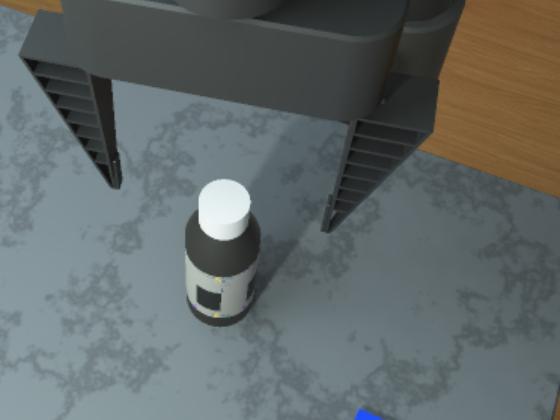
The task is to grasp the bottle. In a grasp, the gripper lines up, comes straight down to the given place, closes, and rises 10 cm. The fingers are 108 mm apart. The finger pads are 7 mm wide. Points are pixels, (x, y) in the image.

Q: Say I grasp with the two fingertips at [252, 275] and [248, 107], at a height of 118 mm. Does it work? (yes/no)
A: no
